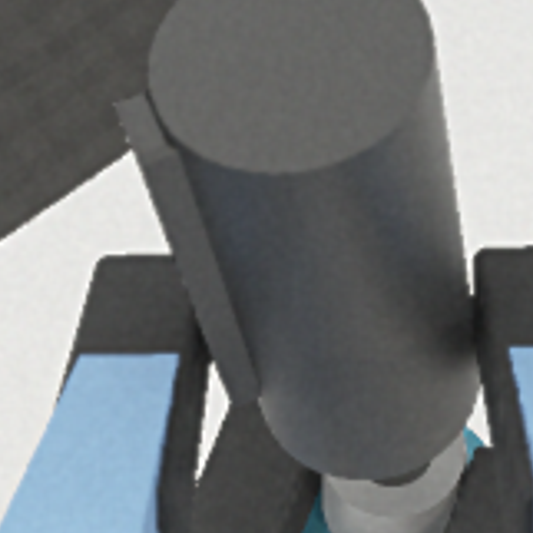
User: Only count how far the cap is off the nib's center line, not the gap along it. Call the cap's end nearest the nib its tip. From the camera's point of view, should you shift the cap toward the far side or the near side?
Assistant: The far side
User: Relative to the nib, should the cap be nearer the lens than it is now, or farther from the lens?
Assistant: Farther
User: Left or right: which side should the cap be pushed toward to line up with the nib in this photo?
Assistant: right
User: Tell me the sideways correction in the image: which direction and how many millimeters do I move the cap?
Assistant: Right, 1.4 mm
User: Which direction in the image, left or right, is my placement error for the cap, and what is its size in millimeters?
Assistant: Left, 1.4 mm
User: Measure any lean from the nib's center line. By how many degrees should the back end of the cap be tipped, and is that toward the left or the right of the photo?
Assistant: 3°, toward the right.
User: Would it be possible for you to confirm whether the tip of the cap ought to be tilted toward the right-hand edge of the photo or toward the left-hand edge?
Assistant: It ought to be tilted toward the left-hand edge.
